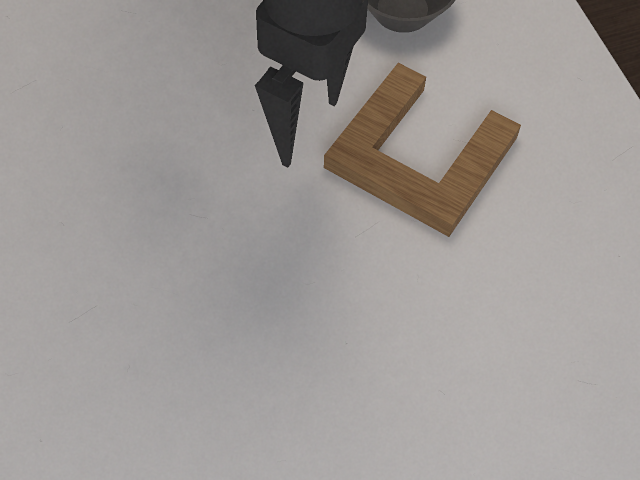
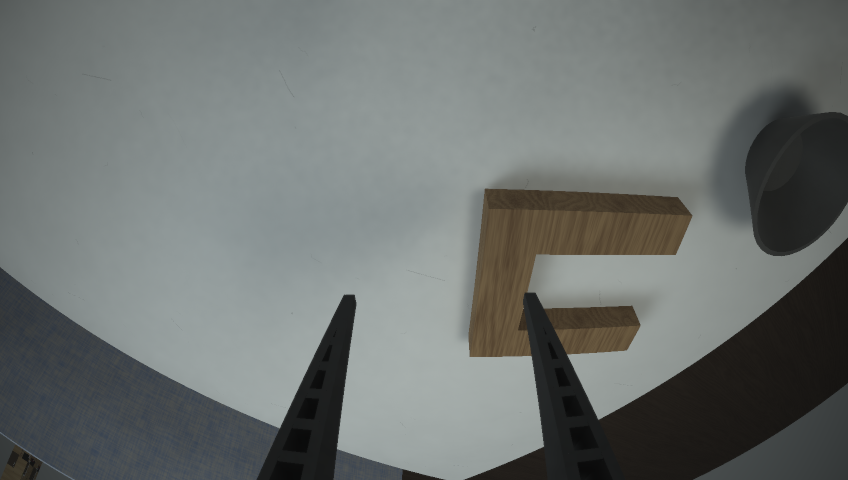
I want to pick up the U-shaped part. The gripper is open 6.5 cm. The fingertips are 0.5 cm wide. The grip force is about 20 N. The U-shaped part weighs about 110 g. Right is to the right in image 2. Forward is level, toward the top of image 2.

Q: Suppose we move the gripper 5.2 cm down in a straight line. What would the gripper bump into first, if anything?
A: Nothing
